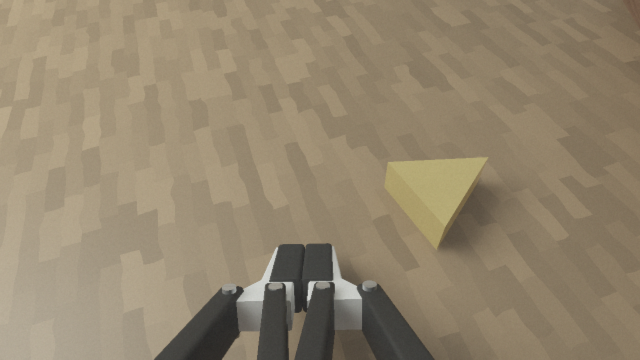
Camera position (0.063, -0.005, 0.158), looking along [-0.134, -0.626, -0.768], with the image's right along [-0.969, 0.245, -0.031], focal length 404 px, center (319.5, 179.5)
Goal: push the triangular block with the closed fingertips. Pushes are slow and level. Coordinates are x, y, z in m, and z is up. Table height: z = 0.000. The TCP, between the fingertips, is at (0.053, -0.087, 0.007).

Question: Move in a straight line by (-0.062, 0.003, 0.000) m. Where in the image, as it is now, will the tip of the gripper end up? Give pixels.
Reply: (446, 230)

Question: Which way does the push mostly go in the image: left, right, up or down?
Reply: right

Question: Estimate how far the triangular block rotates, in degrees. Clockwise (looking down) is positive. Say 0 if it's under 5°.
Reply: -36
